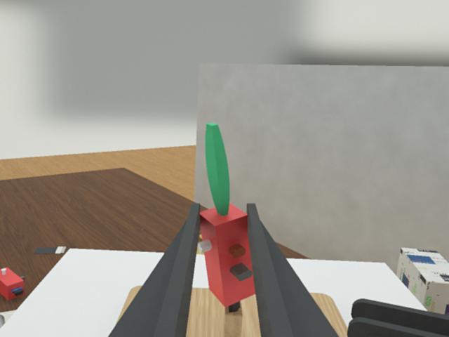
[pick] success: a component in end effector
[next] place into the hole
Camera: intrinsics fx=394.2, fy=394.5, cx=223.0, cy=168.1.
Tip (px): (233, 305)
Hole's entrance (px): (233, 307)
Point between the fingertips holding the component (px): (223, 211)
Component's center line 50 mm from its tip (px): (221, 208)
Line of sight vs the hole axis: 57.8 degrees
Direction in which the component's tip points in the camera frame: [0.11, 0.94, 0.33]
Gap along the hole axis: 0.6 mm
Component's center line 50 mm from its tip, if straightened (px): (240, 203)
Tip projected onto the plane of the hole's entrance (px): (233, 307)

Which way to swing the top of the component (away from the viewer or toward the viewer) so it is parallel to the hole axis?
Away

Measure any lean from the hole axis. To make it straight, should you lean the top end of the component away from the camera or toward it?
away

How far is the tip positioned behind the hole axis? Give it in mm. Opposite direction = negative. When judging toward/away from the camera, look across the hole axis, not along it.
0.0

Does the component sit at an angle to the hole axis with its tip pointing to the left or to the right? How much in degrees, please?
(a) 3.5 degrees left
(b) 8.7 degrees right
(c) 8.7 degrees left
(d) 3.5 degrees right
b

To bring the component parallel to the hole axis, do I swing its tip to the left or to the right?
Left

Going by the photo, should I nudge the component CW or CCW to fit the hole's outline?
Nudge it 27.3° CW.

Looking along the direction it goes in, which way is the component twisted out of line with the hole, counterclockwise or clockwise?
It's twisted 27.3° counterclockwise out of line.

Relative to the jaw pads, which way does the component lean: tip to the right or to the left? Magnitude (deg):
Right, 6.1 degrees
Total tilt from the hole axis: 11.1 degrees
